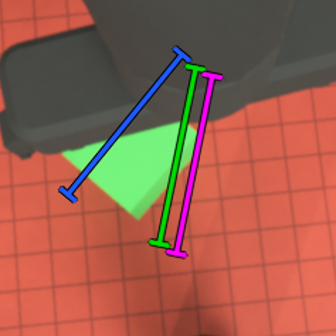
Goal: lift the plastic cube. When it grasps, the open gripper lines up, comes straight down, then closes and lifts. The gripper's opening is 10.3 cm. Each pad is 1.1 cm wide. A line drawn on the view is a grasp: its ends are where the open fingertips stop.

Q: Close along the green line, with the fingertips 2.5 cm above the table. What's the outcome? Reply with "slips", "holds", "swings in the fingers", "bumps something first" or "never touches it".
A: slips
